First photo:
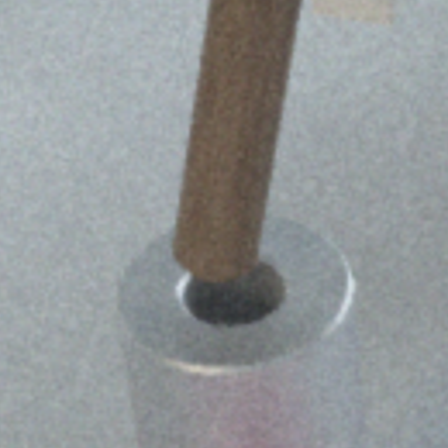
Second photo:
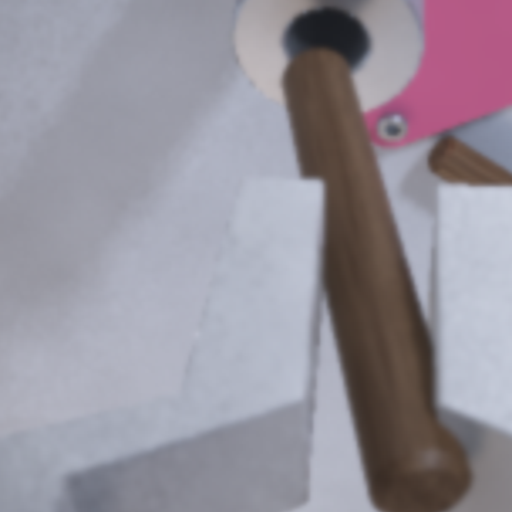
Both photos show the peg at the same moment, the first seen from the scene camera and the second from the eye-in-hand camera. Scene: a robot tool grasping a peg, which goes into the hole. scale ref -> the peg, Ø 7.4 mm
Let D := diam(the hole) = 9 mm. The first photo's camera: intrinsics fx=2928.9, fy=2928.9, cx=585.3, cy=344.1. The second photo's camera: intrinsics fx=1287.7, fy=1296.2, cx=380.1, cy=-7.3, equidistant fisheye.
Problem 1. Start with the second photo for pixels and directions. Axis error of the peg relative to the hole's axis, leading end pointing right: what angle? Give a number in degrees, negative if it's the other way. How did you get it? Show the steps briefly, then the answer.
Leading end at [315, 75]
50 mm back along its center line: [402, 415]
If it were straight, that would be at [275, 477]
The difference has a component of 118.2 px right
At about 13.33 px/mm, that's 118.2 / 13.33 = 8.9 mm
Its tail end leans asin(8.9 / 50) = 10° that way, so its leading end points left
Final answer: -10

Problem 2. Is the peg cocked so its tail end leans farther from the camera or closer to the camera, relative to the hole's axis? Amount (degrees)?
9 degrees closer

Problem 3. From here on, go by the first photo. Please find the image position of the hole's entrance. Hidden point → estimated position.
[233, 288]

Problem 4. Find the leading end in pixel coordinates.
[213, 261]

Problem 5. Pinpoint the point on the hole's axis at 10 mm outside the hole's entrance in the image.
[222, 201]

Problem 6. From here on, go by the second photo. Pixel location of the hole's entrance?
[327, 44]

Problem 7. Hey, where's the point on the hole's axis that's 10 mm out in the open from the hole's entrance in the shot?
[321, 103]

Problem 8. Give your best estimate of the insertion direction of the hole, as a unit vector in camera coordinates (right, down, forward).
[0.02, -0.57, 0.82]

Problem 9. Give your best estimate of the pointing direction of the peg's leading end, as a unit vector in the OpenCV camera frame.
[-0.17, -0.44, 0.88]

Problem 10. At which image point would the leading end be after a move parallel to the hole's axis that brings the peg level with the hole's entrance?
[317, 52]

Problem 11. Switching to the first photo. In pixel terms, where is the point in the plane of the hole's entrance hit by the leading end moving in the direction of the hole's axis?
[218, 295]

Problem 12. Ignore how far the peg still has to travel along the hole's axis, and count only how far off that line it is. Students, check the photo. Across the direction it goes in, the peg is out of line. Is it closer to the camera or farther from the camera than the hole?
Closer
